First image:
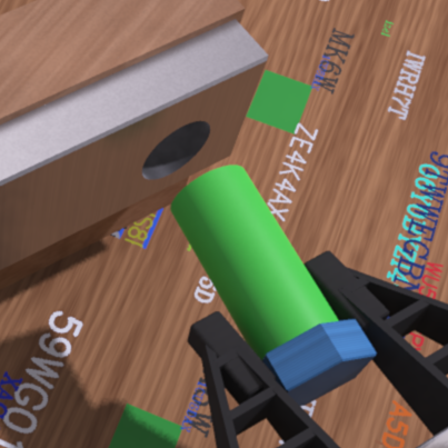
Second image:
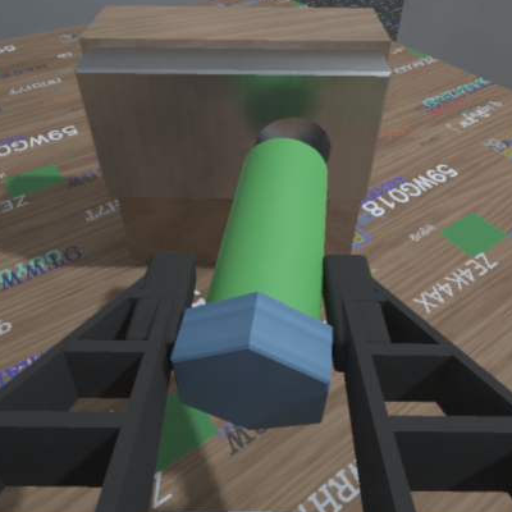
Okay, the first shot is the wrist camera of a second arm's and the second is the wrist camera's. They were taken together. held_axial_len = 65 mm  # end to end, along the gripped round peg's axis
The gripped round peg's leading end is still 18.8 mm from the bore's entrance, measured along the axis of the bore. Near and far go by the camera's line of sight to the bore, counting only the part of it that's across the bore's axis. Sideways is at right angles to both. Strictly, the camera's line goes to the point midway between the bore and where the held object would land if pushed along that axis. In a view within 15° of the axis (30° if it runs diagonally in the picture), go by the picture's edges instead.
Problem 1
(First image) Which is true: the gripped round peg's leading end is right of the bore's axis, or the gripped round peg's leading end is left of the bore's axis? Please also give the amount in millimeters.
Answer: left, 0.3 mm
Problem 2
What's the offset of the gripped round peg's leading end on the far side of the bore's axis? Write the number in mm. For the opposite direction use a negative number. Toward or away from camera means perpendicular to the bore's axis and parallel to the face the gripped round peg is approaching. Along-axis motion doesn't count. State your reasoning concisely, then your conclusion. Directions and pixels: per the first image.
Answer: The first image: leading end at (207, 191), bore at (176, 150)
The second image: leading end at (284, 173), bore at (292, 151)
Let g be the gap along the axis, d the offset away from the first image's camera, and s the offset to the right in the first image
s ≈ -0.3 mm
In the first image it looks 14.8 mm out along the axis: 0.91 g + 0.41 d = 14.8
In the second image it looks 6.1 mm out along the axis: 0.56 g + 0.76 d - 0.33 s = 6.1
Solving: g = 19.0 mm, d = -6.1 mm
=> -6.1
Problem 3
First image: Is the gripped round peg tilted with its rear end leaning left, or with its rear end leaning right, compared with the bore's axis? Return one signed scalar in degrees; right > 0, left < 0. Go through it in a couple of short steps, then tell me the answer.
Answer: Leading end at (207, 191)
50 mm back along its center line: (295, 337)
If it were straight, that would be at (316, 325)
The difference has a component of 24.3 px left
At about 3.78 px/mm, that's 24.3 / 3.78 = 6.4 mm
Its rear end leans asin(6.4 / 50) = 7° that way, so its leading end points right
=> -7
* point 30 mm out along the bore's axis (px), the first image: (236, 224)
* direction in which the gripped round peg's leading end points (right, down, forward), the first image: [-0.39, -0.82, 0.41]
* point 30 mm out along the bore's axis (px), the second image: (297, 213)
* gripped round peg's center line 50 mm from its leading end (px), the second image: (260, 325)
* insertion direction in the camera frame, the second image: [0.01, -0.63, 0.77]
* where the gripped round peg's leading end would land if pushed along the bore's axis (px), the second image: (282, 138)
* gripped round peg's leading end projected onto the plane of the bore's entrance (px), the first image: (170, 145)
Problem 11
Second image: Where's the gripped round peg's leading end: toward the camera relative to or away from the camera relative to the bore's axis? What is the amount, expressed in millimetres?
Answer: toward, 5.2 mm
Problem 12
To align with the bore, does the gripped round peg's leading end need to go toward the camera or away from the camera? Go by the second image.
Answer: away
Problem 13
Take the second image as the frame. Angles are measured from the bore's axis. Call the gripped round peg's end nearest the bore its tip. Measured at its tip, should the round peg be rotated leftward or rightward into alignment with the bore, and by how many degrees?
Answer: Leftward, 8°
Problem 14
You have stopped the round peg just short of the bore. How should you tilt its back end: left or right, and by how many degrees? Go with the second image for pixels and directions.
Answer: Right, 8°
